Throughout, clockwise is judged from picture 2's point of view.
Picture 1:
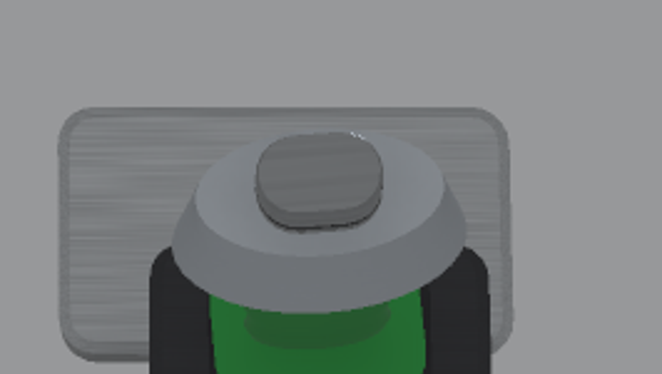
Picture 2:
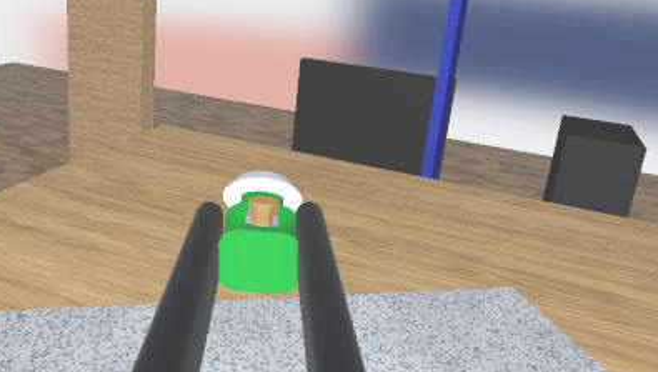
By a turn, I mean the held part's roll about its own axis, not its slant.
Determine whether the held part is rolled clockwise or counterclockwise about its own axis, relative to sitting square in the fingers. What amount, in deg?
Clockwise, 5°
